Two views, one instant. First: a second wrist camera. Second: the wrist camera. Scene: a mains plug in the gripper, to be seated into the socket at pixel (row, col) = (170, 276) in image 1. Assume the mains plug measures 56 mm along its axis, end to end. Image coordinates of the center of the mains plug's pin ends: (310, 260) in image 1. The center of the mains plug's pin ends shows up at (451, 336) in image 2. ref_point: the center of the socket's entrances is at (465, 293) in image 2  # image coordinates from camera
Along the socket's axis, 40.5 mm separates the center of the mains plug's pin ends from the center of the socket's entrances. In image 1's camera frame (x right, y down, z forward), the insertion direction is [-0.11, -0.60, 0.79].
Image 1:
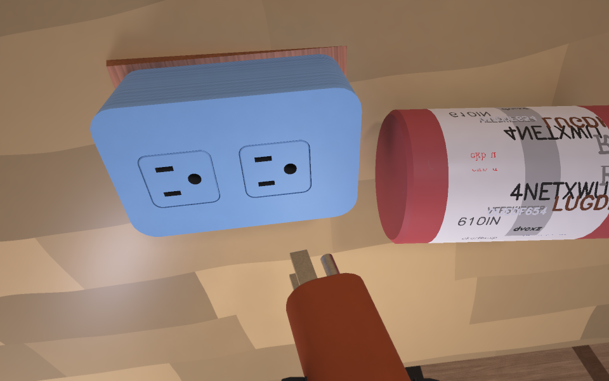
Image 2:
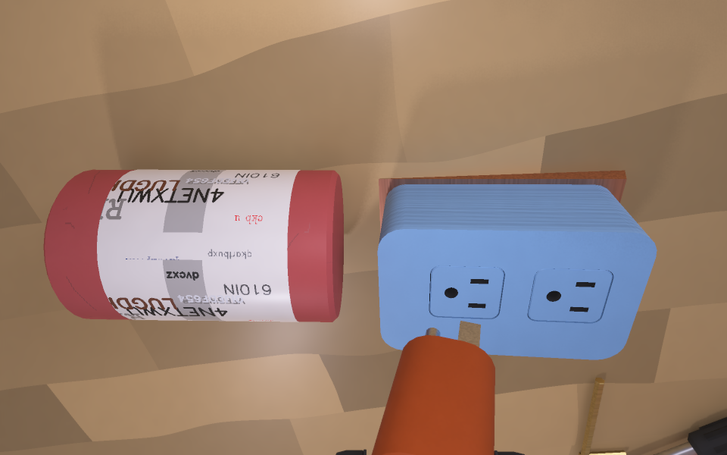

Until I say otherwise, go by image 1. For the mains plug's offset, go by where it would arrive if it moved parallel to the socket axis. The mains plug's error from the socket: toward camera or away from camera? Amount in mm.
Away from camera, 14 mm.
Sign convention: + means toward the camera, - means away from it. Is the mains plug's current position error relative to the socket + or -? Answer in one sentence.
The error is -.
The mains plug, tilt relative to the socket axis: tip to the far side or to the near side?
Near side
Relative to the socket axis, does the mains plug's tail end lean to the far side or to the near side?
Far side
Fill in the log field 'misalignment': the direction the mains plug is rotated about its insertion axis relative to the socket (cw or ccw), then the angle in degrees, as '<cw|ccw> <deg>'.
cw 4
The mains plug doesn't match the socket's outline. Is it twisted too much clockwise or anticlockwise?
clockwise
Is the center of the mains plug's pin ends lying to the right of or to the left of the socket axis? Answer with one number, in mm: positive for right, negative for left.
8
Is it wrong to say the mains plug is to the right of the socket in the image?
No
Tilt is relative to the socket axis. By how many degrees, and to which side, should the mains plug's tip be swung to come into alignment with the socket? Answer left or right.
9 degrees, right
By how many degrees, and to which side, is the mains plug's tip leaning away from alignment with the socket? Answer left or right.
9 degrees, left
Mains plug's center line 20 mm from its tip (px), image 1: (328, 307)
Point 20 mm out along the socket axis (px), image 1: (279, 198)
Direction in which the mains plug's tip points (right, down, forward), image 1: [-0.27, -0.65, 0.71]
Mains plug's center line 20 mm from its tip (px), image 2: (444, 380)
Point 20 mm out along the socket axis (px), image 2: (470, 326)
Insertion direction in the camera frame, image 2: [0.12, -0.50, 0.86]
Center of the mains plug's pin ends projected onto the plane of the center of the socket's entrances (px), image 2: (445, 264)
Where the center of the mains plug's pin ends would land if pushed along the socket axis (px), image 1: (299, 193)
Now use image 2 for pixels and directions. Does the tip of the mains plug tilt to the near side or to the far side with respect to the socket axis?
Far side
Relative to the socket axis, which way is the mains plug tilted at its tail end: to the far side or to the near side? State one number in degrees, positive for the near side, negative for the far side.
7
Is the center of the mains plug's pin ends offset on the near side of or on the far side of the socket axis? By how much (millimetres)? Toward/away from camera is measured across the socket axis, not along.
15 mm to the near side
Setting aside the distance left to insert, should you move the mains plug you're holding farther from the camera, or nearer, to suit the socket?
Farther
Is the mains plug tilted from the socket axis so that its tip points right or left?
Right
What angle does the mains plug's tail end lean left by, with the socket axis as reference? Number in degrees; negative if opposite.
8
